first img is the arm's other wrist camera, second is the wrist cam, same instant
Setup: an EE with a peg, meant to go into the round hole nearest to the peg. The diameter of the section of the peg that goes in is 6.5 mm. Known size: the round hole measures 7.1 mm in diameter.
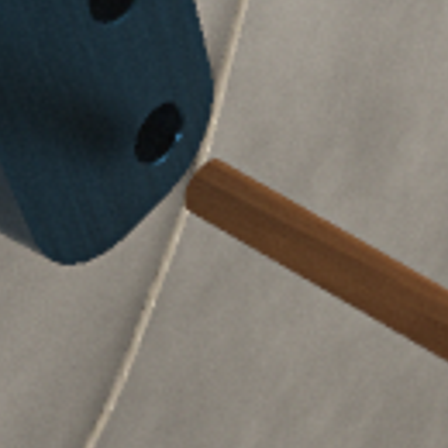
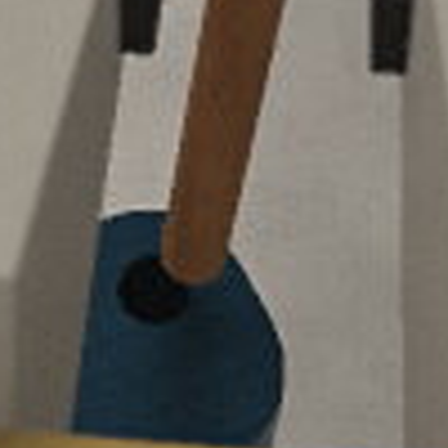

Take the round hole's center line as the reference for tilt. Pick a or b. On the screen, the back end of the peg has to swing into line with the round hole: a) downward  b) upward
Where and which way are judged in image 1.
b

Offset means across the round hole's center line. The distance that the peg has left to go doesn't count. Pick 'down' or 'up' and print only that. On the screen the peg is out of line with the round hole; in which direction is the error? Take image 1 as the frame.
down

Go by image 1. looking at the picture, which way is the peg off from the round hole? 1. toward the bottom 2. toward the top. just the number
1

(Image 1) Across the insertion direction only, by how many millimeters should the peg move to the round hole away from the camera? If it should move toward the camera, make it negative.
-2 mm
